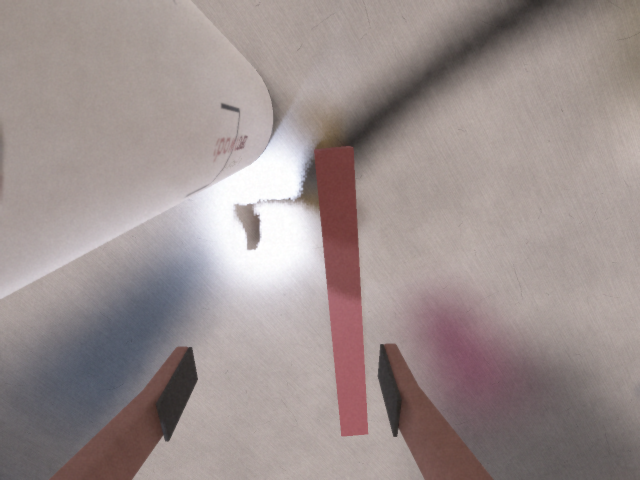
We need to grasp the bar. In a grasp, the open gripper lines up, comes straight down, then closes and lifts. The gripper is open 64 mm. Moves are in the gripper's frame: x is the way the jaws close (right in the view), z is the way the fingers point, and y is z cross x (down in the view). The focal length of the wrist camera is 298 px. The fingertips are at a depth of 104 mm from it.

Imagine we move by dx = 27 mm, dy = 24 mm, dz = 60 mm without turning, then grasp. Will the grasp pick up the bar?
Yes.
